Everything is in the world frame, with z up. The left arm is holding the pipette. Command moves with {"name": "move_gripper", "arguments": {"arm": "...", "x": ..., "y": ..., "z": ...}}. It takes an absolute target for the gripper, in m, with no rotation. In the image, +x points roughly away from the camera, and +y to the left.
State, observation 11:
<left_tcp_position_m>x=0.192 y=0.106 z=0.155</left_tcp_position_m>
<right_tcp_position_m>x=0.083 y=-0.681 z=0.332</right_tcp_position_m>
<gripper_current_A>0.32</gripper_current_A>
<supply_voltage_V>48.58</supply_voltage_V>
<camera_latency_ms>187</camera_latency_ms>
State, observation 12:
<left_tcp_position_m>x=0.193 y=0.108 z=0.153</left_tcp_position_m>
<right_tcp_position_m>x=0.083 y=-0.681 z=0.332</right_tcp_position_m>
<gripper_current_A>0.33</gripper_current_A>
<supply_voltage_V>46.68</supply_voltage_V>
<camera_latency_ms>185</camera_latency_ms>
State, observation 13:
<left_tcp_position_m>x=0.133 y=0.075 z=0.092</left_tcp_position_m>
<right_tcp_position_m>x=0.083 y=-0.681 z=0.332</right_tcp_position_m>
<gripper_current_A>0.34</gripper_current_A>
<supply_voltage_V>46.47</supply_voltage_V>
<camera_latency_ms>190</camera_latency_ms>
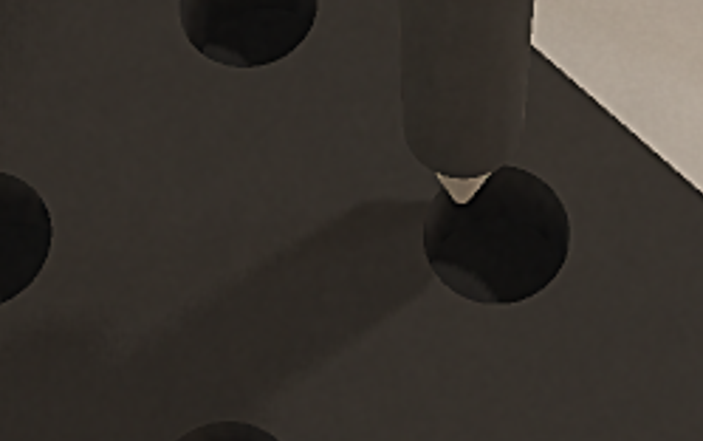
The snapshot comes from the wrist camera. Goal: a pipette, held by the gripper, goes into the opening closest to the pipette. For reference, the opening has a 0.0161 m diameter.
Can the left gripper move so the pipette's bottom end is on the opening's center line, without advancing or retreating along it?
{"name": "move_gripper", "arguments": {"arm": "left", "x": 0.129, "y": 0.071, "z": 0.092}}
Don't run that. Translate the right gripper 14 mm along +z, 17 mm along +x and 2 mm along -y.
{"name": "move_gripper", "arguments": {"arm": "right", "x": 0.100, "y": -0.683, "z": 0.346}}
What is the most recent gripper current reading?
0.34 A
